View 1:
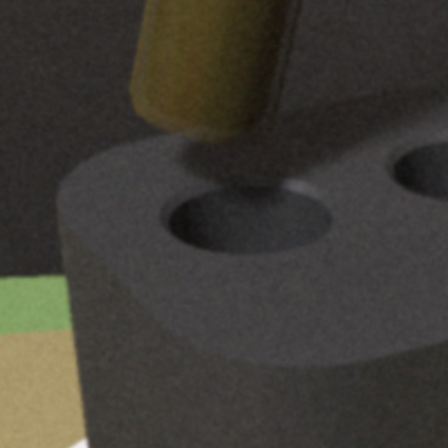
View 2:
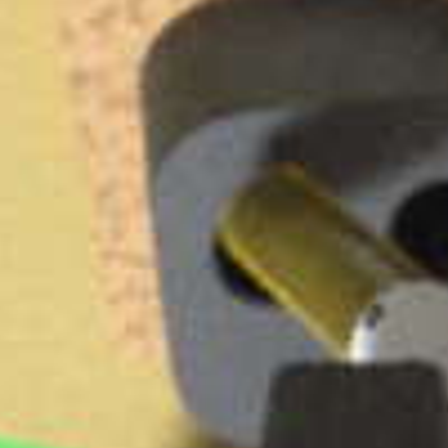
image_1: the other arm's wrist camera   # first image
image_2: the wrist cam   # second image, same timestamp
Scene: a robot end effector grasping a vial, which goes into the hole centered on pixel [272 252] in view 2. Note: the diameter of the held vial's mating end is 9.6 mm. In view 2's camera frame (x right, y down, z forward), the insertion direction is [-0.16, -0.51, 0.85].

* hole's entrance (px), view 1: (250, 213)
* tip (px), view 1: (199, 121)
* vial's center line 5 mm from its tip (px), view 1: (214, 50)
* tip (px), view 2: (265, 209)
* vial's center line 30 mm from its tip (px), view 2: (409, 340)
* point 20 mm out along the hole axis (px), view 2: (294, 348)
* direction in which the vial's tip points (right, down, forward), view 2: [-0.44, -0.45, 0.78]
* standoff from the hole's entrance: 4 mm
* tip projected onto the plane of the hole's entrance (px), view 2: (261, 192)
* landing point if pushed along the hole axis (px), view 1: (204, 178)
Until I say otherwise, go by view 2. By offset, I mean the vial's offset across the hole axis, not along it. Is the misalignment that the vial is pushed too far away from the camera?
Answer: No
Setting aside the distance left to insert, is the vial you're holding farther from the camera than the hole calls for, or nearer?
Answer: Nearer
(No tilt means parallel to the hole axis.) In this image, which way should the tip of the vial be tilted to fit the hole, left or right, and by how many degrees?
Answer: Right, 17 degrees
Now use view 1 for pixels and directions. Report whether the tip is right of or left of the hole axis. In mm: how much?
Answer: left, 3 mm
